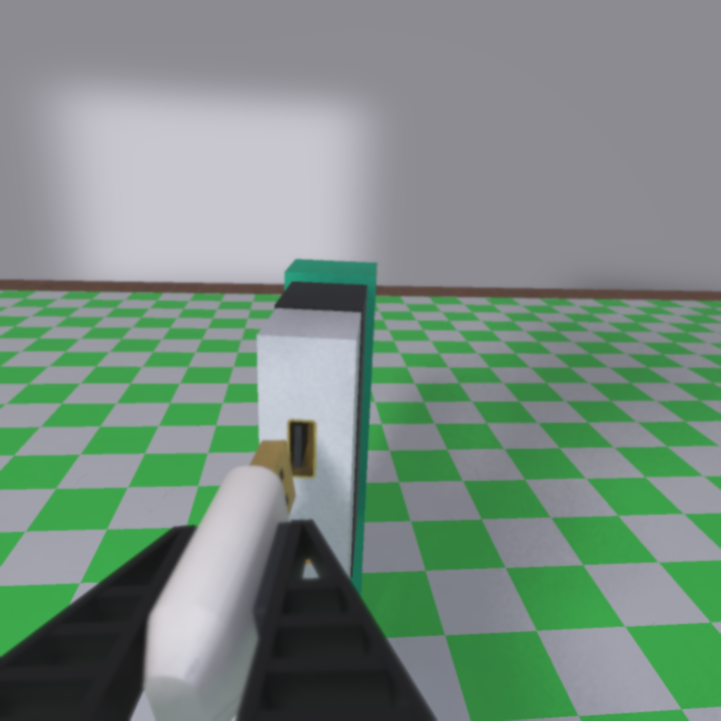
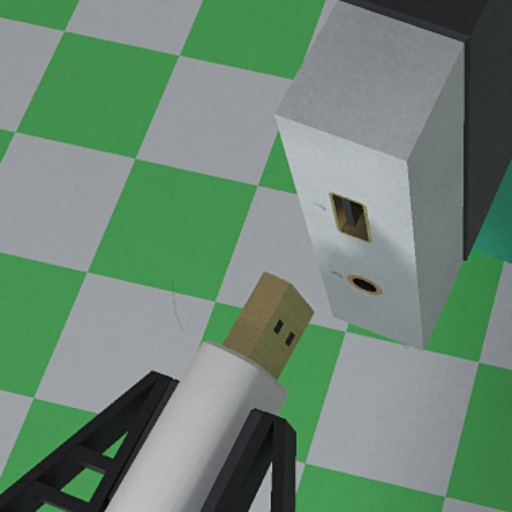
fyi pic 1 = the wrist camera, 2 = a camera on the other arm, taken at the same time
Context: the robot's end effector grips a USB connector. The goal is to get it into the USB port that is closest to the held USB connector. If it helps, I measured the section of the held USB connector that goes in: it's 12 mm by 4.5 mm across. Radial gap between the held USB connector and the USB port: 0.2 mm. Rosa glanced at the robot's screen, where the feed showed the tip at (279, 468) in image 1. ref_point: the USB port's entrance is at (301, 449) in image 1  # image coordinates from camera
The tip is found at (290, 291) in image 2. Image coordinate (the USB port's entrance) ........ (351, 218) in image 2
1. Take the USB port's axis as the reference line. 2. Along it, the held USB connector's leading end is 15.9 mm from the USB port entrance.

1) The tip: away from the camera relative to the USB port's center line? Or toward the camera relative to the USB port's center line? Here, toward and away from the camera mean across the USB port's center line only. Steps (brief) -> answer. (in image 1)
Image 1: tip at (279, 468), USB port at (301, 449)
Image 2: tip at (290, 291), USB port at (351, 218)
Let g be the gap along the axis, d the offset away from image 1's camera, and s the offset to the right in image 1
s ≈ -3.0 mm
In image 1 it looks 4.2 mm out along the axis: 0.49 g + 0.87 d + 0.02 s = 4.2
In image 2 it looks 13.2 mm out along the axis: 0.93 g + 0.38 d - 0.01 s = 13.2
Solving: g = 15.8 mm, d = -4.0 mm
=> Toward

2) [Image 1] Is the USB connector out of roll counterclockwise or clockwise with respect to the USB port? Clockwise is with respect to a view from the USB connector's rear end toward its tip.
Counterclockwise

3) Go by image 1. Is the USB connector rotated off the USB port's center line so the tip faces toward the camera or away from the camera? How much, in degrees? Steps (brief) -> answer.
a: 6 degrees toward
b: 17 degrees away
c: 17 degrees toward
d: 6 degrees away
If it were straight, the USB connector would be seen about 32° from end-on
It's seen about 38° from end-on
Its rear end leans 38 - 32 = 6° away from the camera, so its tip points toward the camera
=> a

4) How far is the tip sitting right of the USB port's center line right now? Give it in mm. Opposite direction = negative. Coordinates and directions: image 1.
-3.0

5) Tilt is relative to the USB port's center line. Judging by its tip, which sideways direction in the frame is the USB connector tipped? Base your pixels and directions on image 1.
Right

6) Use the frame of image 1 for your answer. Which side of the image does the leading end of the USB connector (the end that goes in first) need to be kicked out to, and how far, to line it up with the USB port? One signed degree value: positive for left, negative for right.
2°
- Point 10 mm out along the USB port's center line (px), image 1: (294, 474)
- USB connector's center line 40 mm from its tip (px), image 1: (194, 673)
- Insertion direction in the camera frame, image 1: [0.04, -0.34, 0.94]
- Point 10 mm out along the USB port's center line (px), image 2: (323, 274)
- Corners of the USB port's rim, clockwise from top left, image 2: (331, 193), (362, 204), (369, 241), (340, 231)
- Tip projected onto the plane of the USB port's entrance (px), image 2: (337, 199)
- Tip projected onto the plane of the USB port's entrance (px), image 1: (293, 427)
